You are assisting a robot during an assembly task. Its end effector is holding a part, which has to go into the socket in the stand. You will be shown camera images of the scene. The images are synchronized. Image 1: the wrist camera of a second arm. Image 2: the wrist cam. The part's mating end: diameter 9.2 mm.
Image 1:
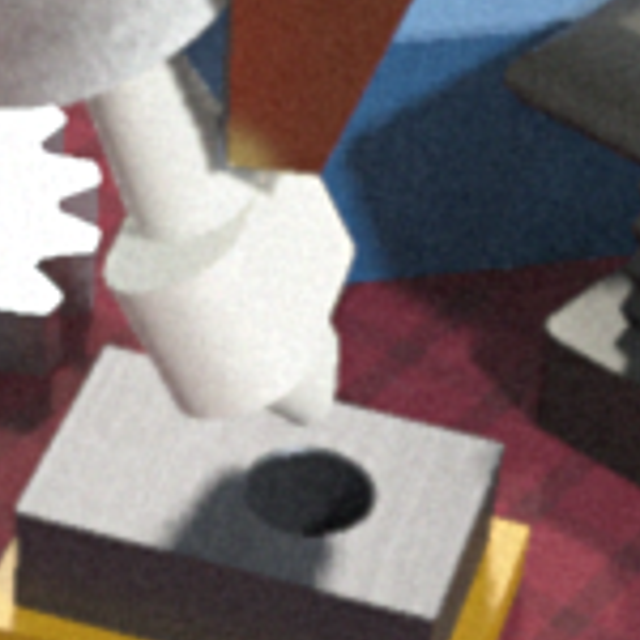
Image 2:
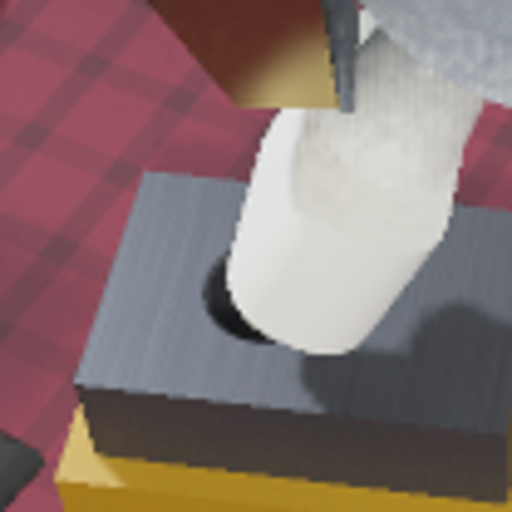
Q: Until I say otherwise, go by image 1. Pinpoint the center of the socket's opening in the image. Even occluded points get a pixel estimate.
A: (309, 490)
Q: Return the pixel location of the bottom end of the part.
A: (311, 410)
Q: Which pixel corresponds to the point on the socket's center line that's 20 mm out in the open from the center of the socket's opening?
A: (327, 301)
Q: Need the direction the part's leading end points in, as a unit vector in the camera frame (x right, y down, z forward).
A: [0.40, 0.74, 0.54]
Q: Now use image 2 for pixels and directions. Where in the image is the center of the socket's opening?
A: (270, 288)
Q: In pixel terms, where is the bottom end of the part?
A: (270, 298)
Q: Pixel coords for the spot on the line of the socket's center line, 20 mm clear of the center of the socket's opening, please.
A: (244, 132)
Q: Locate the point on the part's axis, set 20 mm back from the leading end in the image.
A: (370, 152)
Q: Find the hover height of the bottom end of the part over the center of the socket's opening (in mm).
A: 4.8
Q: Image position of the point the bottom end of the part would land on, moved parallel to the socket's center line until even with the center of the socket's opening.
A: (276, 332)
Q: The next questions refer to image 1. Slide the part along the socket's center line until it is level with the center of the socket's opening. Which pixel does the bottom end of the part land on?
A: (307, 454)
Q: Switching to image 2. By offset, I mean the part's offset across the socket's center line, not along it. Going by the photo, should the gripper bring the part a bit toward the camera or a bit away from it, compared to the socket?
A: A bit away from the camera, 4.6 mm.
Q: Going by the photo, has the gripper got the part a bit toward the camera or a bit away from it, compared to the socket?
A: A bit toward the camera, 4.6 mm.
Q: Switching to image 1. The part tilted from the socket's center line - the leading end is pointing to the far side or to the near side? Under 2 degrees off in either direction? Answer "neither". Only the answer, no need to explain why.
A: neither
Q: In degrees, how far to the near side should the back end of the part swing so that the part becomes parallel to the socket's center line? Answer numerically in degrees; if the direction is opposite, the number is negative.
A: 1
